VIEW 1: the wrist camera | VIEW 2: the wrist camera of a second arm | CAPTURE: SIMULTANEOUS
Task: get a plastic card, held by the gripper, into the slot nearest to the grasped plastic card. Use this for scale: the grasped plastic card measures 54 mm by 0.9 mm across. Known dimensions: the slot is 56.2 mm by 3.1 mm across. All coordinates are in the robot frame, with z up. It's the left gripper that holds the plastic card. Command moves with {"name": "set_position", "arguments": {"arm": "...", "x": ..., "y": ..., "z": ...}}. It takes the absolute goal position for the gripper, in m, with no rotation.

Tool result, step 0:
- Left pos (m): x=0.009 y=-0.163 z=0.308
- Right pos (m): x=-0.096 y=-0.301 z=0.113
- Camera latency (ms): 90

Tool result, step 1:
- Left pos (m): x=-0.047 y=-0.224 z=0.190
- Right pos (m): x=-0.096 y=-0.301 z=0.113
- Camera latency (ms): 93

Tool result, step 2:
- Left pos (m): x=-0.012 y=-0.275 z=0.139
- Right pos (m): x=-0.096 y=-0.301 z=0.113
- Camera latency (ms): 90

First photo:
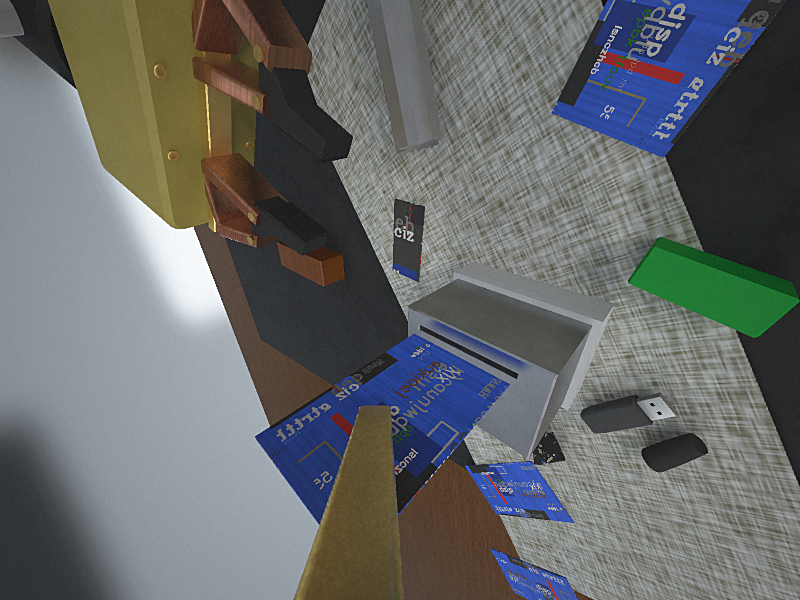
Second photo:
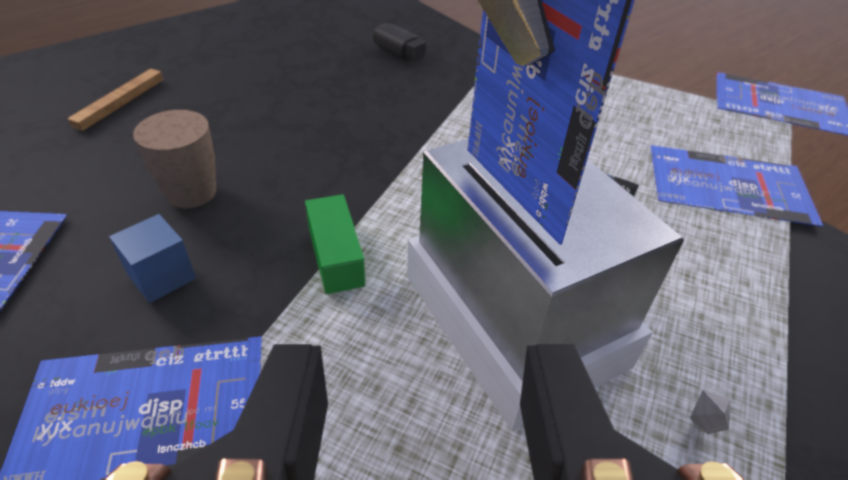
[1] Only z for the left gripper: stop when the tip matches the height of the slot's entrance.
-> {"name": "set_position", "arguments": {"arm": "left", "x": -0.012, "y": -0.275, "z": 0.133}}

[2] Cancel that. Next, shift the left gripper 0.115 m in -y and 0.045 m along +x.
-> {"name": "set_position", "arguments": {"arm": "left", "x": 0.033, "y": -0.390, "z": 0.139}}
